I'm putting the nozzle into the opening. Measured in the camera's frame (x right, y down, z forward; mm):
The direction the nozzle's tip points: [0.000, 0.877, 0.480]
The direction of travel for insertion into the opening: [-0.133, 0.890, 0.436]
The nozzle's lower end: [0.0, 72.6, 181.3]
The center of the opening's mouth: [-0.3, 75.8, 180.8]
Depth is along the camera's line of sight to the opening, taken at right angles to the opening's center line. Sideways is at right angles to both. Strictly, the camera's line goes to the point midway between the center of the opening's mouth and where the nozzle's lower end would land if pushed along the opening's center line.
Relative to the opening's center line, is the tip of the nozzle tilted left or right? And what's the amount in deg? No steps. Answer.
7.1° right
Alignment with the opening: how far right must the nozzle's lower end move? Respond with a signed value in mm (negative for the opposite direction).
0.3
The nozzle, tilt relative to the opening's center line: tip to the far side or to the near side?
Far side
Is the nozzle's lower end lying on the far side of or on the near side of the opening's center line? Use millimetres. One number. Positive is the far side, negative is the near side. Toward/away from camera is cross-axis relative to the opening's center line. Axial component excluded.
1.8
